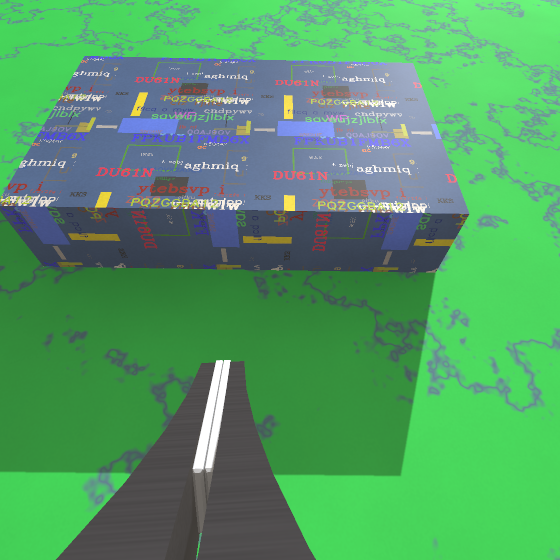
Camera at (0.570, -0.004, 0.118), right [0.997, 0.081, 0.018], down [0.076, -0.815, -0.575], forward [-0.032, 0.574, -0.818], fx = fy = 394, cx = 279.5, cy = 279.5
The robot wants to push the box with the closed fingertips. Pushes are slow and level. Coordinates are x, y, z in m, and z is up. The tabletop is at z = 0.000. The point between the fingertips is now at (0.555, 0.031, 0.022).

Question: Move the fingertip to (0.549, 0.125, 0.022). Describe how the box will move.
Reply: It slides along with almost no turn.
